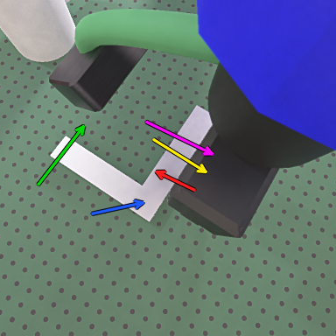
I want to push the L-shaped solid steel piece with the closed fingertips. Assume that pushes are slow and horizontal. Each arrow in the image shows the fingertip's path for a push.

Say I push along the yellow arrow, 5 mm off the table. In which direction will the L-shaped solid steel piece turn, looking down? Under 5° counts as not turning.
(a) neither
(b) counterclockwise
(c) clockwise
c

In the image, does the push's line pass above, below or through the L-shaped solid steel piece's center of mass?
Above it

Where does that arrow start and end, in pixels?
From [153, 139] to [205, 171]
